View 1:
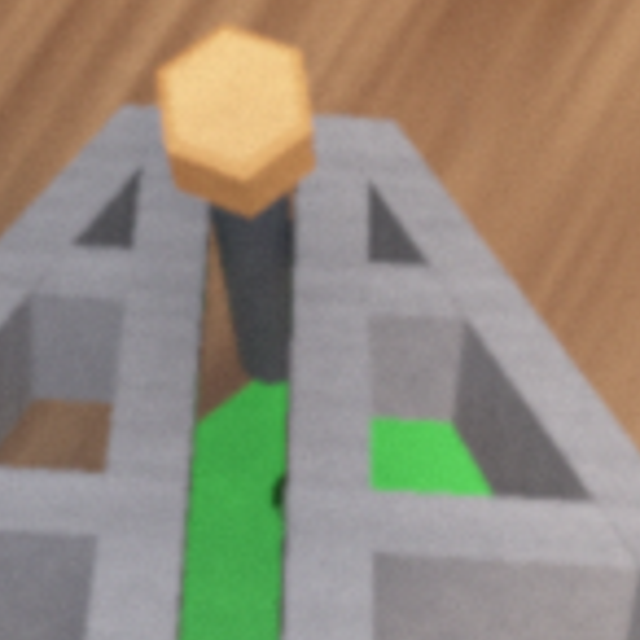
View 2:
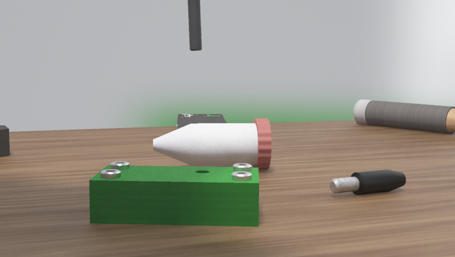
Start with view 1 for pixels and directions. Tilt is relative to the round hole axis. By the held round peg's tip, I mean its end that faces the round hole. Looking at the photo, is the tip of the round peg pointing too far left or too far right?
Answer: It's pointing too far right.

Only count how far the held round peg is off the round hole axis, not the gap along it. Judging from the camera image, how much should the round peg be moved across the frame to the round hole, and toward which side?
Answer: 3 mm toward the right

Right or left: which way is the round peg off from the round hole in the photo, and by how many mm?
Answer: Left, 3 mm

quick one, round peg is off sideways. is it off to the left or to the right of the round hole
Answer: to the left
